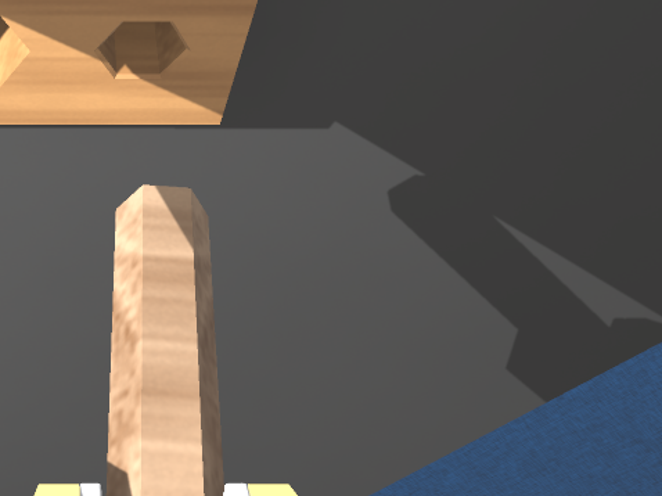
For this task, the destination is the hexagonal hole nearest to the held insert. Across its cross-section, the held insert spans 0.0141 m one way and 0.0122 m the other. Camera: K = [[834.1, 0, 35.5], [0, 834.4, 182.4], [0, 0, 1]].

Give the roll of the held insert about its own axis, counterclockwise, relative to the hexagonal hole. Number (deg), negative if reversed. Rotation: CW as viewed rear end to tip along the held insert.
0
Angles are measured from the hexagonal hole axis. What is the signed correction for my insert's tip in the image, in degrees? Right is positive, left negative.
-4°
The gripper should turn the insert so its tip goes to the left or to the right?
So the tip goes to the left.
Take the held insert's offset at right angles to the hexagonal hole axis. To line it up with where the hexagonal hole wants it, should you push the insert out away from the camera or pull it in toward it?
Pull in
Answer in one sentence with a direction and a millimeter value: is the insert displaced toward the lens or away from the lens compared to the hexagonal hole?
It is displaced 0.8 mm away from the lens.
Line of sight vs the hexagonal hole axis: 48 degrees
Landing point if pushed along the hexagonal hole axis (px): [146, 54]
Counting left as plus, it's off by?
-0.7 mm
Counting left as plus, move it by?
0.7 mm
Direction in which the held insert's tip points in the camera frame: [0.09, -0.75, 0.66]
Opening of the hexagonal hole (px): [142, 51]
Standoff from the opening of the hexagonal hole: 31.6 mm
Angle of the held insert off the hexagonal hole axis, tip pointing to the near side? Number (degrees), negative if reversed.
-9
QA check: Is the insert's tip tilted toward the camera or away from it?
The tip is tilted 9° away from the camera.
